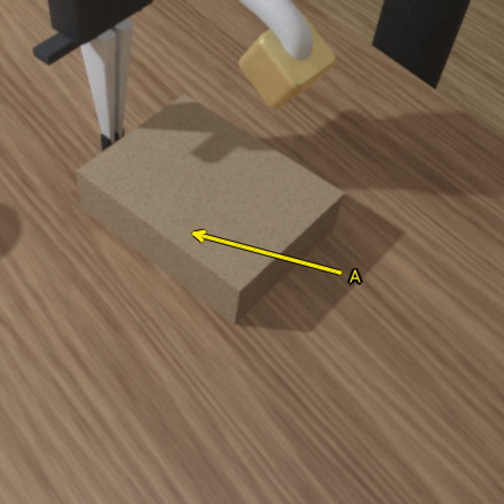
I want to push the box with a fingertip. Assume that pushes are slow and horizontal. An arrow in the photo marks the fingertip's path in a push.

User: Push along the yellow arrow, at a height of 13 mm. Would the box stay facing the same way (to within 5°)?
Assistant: No
